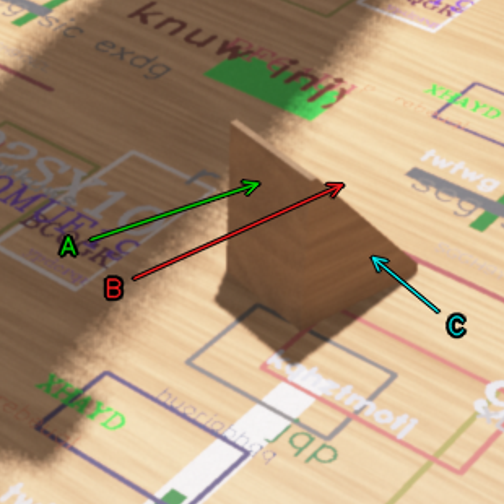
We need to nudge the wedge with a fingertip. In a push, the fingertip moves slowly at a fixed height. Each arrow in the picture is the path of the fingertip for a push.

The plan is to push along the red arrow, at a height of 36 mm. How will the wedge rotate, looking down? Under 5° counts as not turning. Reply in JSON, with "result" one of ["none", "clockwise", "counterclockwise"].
{"result": "counterclockwise"}
